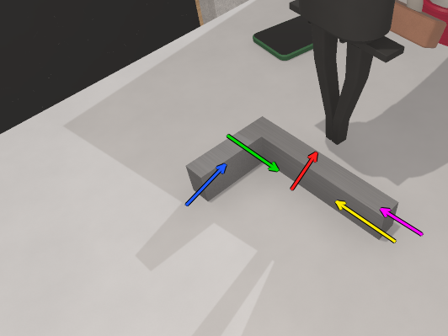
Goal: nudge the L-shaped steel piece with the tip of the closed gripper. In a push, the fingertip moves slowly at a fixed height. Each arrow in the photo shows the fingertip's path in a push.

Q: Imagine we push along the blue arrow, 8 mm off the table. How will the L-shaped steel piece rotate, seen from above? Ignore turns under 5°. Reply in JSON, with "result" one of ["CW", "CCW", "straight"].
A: {"result": "CW"}
